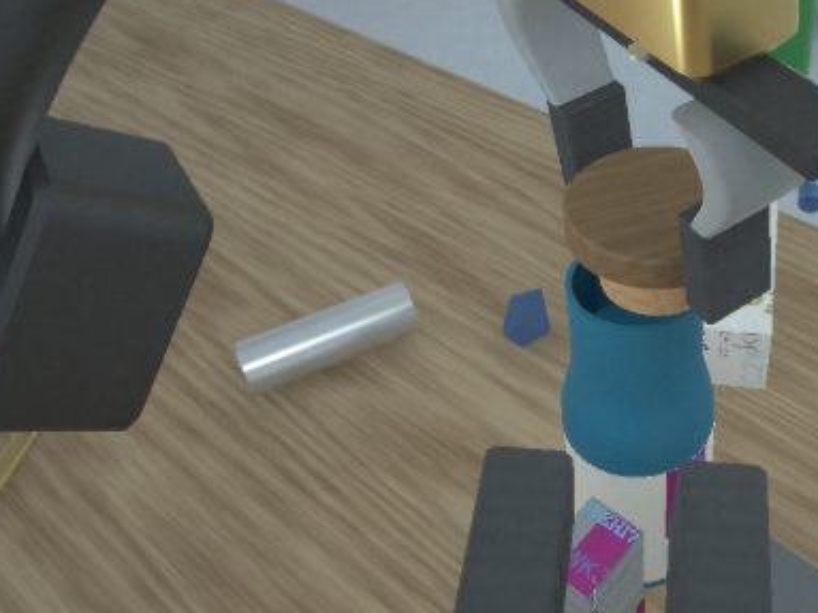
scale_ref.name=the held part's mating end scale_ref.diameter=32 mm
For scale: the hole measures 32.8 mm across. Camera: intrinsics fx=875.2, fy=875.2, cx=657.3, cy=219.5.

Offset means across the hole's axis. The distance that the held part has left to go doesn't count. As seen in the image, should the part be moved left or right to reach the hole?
Left

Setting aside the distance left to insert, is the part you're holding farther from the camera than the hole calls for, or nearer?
Nearer

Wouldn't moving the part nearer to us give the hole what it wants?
No
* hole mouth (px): (635, 279)
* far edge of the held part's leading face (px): (657, 236)
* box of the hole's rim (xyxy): [571, 238, 699, 325]
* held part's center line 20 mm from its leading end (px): (658, 211)
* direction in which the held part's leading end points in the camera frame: [0.00, 0.78, 0.63]
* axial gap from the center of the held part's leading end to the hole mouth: 0.46 cm
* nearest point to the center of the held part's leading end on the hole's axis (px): (635, 266)
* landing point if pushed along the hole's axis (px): (657, 287)
